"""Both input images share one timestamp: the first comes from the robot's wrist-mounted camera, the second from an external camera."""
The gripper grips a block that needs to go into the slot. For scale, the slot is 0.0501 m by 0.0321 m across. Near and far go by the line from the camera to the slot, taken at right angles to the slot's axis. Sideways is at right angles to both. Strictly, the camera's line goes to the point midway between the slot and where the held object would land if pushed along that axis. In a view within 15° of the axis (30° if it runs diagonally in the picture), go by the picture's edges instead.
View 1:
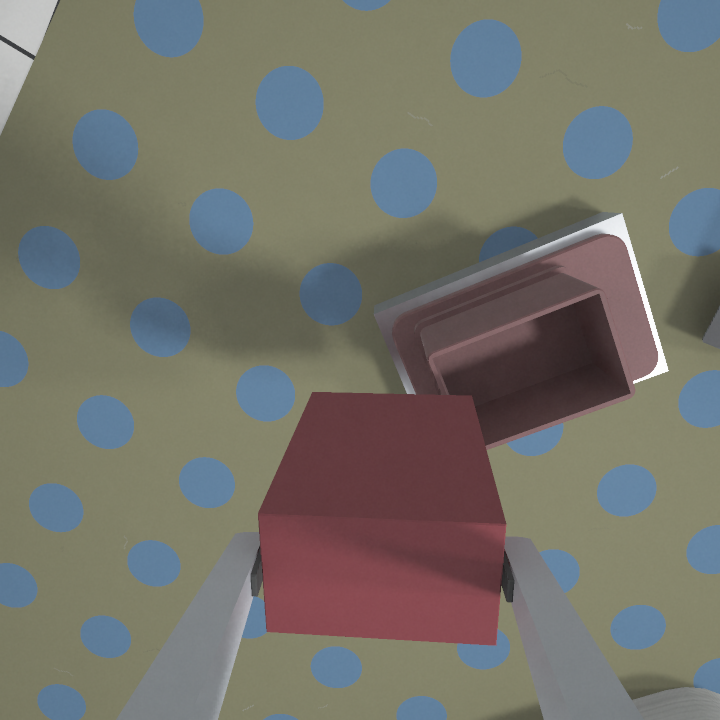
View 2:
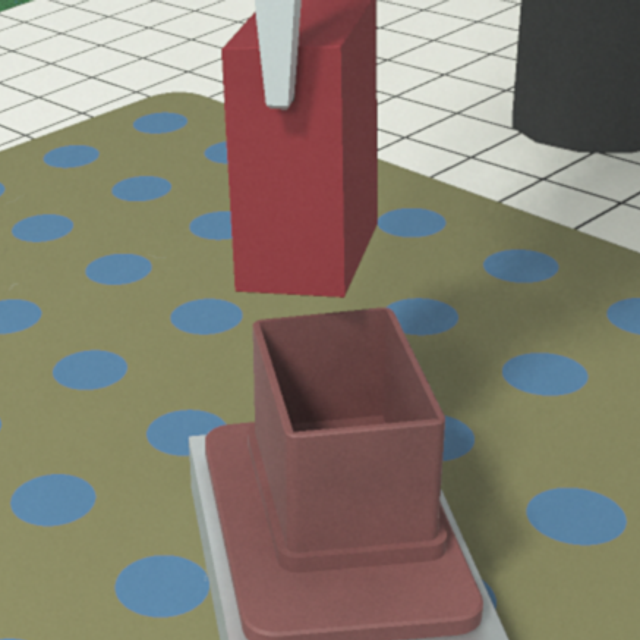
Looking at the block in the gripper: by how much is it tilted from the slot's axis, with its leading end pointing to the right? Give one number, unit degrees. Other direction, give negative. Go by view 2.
2

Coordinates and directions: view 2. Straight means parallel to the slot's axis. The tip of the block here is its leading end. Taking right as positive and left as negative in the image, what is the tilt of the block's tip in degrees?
2°

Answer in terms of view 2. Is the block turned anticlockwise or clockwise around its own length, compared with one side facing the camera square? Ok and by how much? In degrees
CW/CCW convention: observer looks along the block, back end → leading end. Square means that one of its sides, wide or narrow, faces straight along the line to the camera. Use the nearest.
13° clockwise
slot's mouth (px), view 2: (342, 367)
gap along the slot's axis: 6.6 mm
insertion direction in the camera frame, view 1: [0.04, -0.28, 0.96]
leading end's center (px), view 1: (390, 437)
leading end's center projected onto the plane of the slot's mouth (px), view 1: (390, 428)

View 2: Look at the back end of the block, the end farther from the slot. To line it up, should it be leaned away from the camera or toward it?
Toward it

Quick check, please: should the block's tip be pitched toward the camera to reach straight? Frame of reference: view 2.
No

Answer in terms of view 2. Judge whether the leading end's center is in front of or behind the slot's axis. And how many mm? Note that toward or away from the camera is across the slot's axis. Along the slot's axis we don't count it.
43.8 mm behind

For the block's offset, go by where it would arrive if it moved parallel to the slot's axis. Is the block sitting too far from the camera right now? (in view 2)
Yes
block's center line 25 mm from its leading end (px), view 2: (306, 167)
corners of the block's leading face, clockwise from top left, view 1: (312, 391), (471, 395), (466, 481), (315, 475)
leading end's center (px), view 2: (308, 257)
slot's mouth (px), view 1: (531, 375)
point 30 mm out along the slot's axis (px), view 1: (562, 413)
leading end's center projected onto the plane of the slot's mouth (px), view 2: (308, 279)

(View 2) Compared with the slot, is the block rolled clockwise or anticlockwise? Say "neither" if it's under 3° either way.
clockwise
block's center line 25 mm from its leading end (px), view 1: (387, 480)
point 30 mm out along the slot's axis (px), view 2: (344, 254)
